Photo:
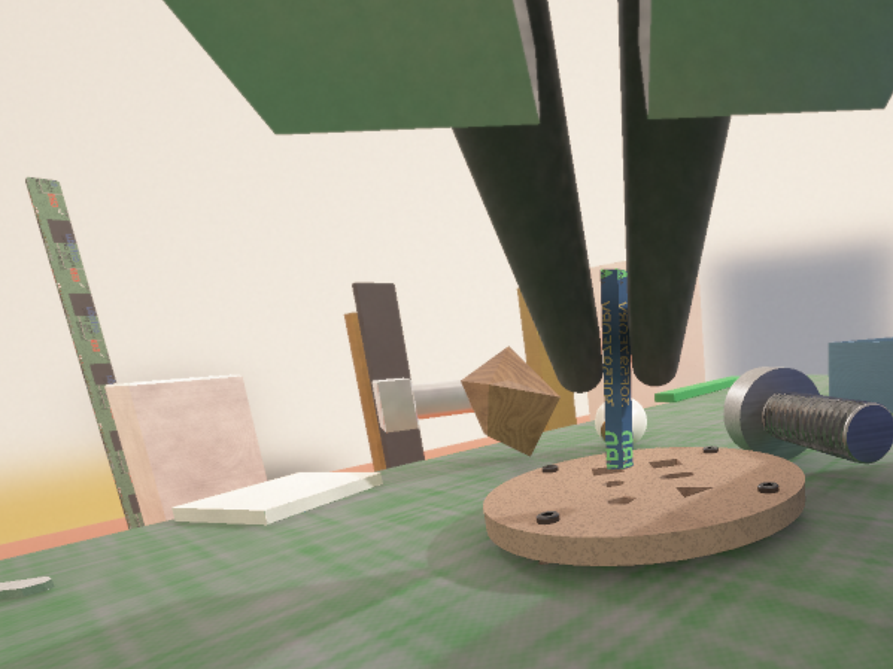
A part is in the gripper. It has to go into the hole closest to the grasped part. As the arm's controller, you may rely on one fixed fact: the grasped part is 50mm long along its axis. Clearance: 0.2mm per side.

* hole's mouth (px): (620, 500)
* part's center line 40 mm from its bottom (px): (614, 311)
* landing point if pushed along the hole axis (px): (622, 503)
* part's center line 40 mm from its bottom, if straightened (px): (603, 311)
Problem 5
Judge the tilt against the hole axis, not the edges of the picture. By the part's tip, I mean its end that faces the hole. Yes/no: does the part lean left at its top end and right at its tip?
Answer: no
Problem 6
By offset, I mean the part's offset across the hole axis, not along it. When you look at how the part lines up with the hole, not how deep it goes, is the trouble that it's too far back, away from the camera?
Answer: No
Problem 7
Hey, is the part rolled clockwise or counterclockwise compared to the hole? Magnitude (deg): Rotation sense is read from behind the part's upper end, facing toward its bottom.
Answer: clockwise, 6 degrees
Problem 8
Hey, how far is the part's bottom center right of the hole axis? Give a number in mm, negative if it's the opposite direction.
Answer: 0.4
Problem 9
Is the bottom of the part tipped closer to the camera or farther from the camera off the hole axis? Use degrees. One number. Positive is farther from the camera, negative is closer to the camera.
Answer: -2
